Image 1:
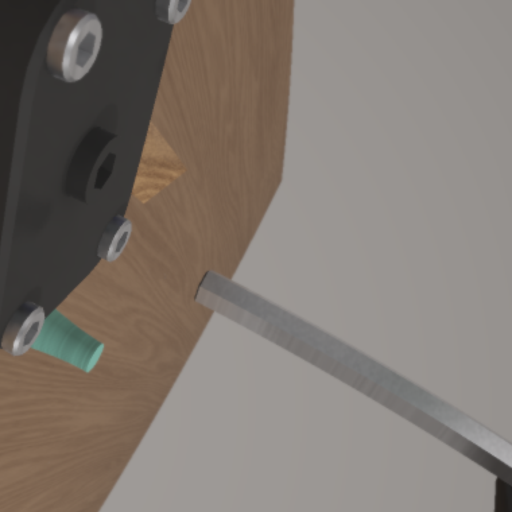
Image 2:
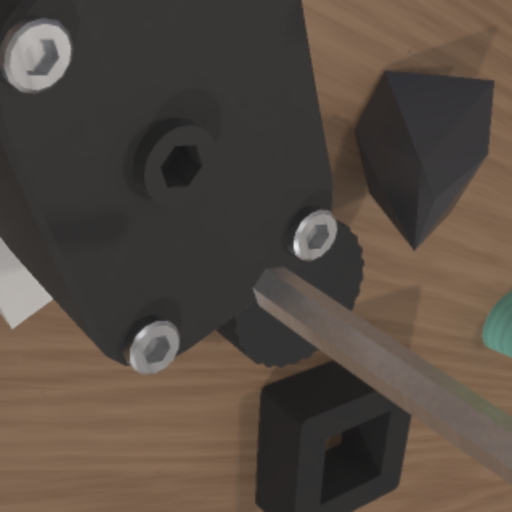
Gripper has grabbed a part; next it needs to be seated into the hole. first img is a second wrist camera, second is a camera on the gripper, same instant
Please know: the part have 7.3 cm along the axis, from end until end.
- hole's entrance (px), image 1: [105, 171]
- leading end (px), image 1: [201, 284]
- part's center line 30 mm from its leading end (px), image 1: [436, 416]
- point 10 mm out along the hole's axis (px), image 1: [184, 210]
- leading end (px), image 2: [269, 284]
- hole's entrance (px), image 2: [181, 166]
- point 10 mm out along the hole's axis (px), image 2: [233, 201]
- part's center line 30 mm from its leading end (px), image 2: [501, 443]
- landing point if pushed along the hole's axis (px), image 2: [190, 226]
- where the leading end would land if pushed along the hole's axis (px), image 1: [89, 224]
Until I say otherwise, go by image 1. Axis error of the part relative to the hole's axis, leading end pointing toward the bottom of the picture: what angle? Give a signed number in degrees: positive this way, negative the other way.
2
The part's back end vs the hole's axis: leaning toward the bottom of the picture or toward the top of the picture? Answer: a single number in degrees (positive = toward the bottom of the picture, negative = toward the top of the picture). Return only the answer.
-2
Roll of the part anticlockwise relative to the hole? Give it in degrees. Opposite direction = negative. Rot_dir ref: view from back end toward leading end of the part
0
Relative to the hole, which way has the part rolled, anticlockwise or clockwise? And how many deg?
0°
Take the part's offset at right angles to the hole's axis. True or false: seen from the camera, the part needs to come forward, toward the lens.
True
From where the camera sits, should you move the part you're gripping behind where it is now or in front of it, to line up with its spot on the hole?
In front
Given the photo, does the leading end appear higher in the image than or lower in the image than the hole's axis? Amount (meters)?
lower, 0.0064 m
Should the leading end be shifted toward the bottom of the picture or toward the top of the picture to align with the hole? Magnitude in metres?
up, 0.0064 m
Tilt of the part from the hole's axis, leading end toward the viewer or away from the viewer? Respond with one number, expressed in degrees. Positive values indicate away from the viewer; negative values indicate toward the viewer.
1
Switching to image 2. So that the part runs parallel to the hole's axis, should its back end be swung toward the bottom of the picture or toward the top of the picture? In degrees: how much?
down, 1°
